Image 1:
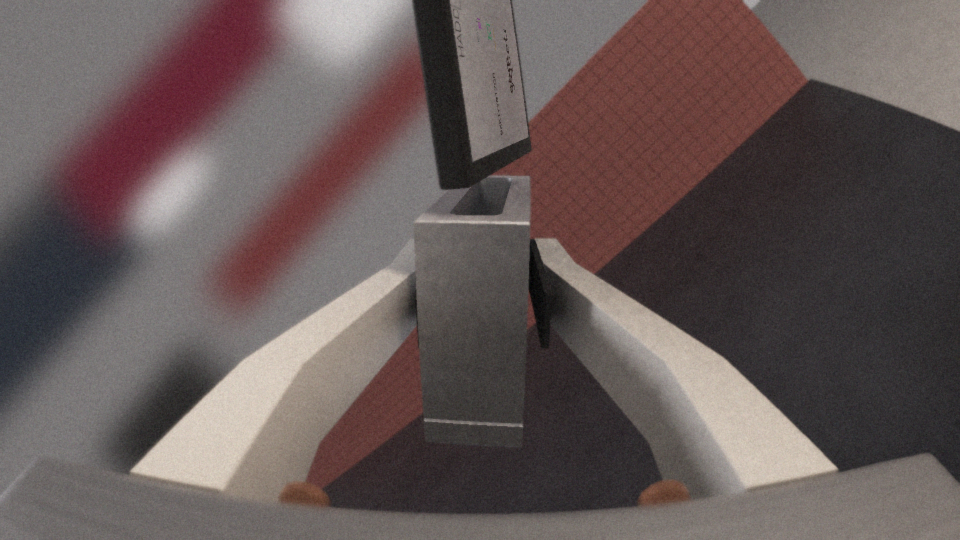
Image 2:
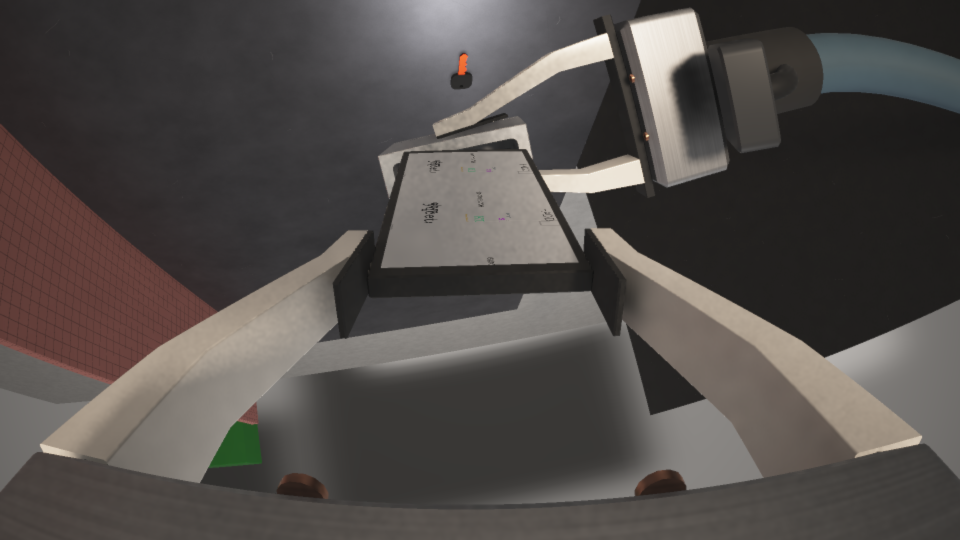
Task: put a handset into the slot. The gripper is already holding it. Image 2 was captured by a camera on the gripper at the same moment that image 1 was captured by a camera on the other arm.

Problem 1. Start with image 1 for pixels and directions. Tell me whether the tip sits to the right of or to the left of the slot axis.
right
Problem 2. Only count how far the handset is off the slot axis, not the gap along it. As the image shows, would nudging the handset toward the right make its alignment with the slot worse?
Yes
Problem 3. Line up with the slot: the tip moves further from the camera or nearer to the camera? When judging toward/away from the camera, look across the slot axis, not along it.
further
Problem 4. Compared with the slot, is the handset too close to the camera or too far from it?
Too close
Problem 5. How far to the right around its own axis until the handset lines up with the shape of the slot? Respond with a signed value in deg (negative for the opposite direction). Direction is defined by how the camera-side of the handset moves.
11.9
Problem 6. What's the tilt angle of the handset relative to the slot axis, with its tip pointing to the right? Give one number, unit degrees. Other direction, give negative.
7.6
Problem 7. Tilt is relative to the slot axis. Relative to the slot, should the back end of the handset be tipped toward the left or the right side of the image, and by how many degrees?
Toward the right side, 7.6 degrees
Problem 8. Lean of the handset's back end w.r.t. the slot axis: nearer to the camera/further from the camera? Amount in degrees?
1.1° nearer
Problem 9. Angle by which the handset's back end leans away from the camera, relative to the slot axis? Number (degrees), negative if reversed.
-1.1
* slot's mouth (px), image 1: (487, 191)
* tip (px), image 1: (495, 166)
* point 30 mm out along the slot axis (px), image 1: (487, 84)
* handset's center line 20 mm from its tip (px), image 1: (485, 92)
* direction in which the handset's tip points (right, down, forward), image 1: [0.13, 0.94, 0.31]
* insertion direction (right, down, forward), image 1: [0.00, 0.95, 0.30]
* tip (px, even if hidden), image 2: (465, 156)
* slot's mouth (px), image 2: (455, 161)
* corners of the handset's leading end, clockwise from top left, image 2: (404, 152), (526, 149), (525, 161), (404, 163)
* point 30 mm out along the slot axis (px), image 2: (453, 171)
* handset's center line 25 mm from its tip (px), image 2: (467, 170)
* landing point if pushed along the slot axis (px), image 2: (465, 153)
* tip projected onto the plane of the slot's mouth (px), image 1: (495, 195)
